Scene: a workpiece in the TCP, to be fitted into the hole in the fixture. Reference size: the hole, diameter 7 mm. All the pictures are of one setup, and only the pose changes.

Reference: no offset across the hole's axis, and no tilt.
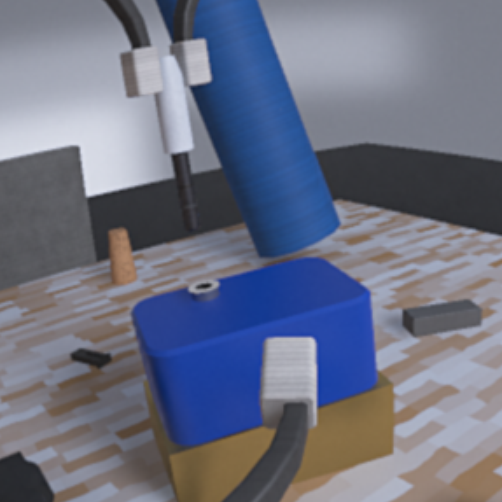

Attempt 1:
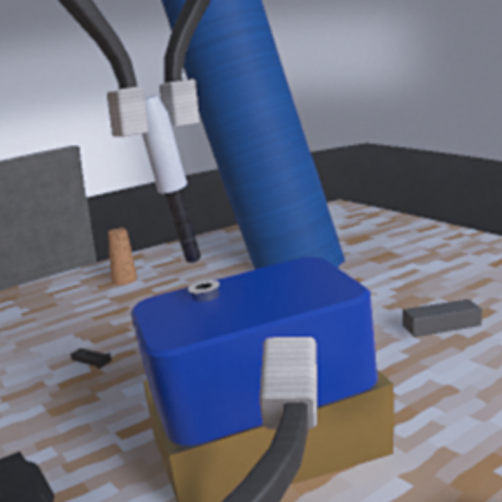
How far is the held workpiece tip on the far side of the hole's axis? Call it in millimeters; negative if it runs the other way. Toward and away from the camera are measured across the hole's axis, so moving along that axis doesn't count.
2.7
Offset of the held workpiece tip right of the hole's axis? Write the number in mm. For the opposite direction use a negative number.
-1.8
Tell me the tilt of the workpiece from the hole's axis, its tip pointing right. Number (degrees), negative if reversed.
5
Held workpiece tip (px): (193, 260)
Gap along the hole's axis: 9.9 mm

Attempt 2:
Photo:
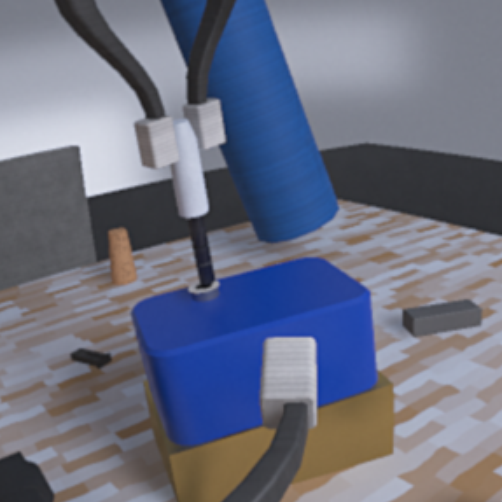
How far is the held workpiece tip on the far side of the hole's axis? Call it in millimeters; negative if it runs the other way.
1.4
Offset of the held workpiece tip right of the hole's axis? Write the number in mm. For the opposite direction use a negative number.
1.9
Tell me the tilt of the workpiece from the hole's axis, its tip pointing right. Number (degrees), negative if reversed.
0
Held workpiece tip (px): (208, 283)
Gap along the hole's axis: 0.4 mm

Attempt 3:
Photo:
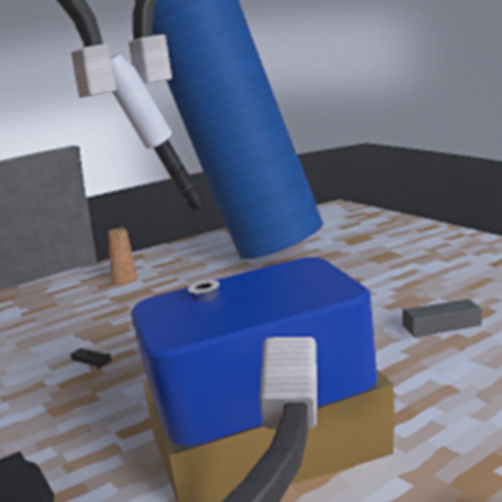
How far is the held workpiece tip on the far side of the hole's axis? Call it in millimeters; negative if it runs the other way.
3.6
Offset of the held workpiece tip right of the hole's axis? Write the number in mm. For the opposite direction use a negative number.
3.4
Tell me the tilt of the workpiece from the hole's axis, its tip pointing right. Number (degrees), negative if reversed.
19
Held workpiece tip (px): (198, 206)
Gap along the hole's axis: 30.2 mm

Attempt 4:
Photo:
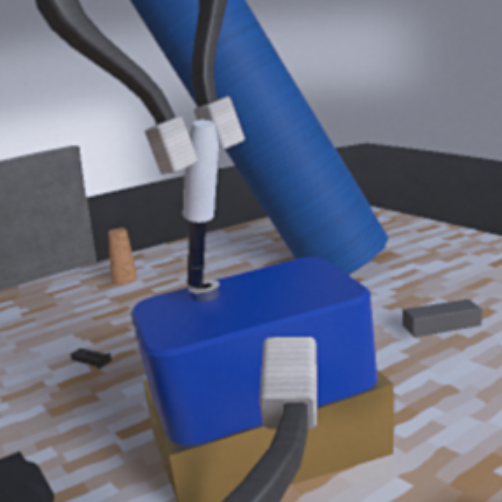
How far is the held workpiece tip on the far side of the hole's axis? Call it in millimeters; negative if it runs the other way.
-2.3
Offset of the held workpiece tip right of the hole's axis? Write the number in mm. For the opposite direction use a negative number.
-3.2
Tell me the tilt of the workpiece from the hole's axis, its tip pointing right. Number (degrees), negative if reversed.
-11
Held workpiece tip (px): (194, 285)
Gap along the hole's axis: 2.1 mm

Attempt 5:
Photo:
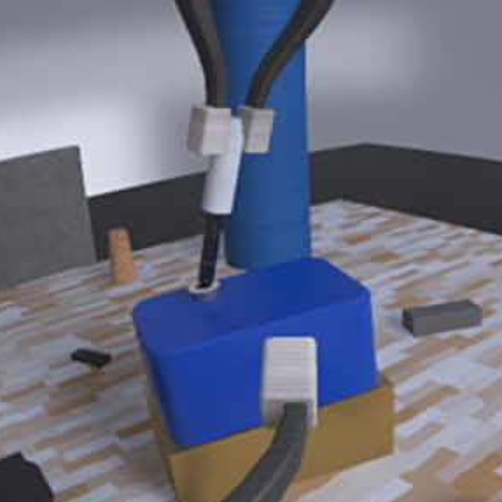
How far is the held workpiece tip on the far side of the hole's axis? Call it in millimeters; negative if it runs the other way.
1.2
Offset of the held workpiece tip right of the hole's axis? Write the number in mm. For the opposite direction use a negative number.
0.9
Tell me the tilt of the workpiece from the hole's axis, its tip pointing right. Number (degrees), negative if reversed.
-17
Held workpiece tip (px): (205, 282)
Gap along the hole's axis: 0.8 mm

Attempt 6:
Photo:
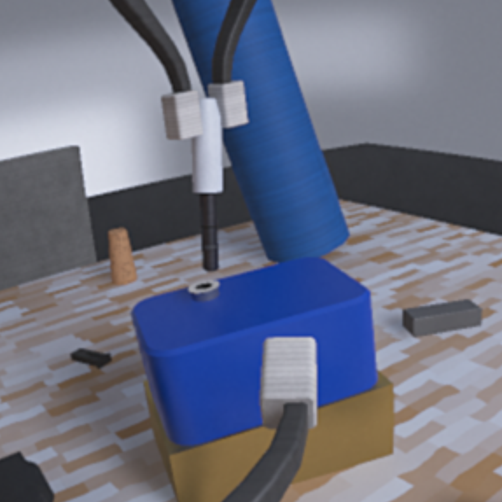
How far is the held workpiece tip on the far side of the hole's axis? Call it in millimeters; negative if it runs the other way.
-0.9
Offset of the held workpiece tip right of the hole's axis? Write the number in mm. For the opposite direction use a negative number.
3.8
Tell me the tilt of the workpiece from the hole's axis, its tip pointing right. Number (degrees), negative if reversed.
-8
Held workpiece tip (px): (210, 270)
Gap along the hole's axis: 6.0 mm

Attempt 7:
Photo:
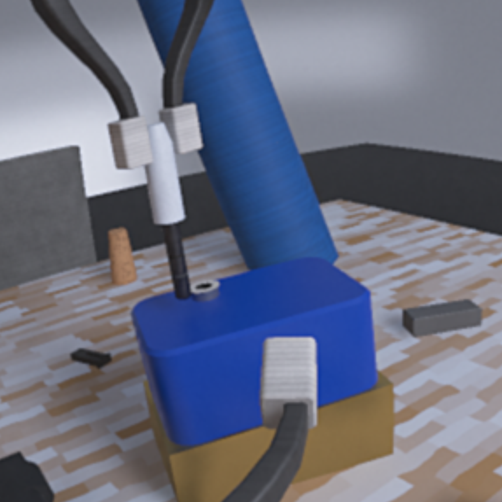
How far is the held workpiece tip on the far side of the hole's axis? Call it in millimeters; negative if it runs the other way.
-9.3
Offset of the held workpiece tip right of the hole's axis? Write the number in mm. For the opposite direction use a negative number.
-8.1
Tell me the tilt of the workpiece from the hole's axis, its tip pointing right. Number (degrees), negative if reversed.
-1
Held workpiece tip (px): (184, 297)
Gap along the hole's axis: 0.6 mm
